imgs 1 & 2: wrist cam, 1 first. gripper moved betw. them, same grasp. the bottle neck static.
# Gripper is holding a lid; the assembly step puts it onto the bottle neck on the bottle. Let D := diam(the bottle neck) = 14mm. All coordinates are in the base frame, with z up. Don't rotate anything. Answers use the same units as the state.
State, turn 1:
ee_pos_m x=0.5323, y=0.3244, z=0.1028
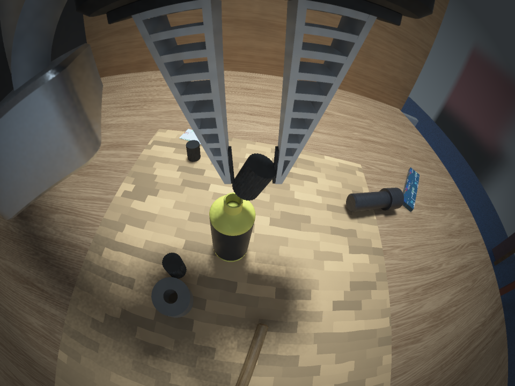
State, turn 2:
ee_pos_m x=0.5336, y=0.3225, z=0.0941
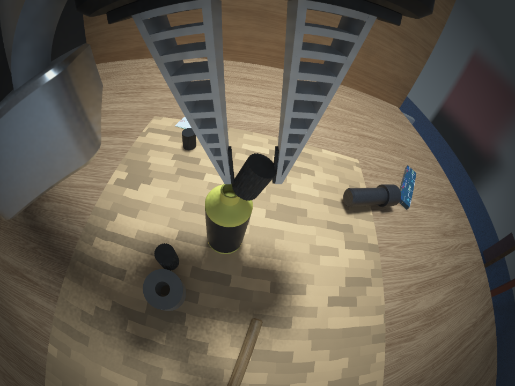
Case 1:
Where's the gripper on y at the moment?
0.3225
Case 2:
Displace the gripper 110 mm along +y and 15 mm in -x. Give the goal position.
x=0.5186, y=0.4325, z=0.0941
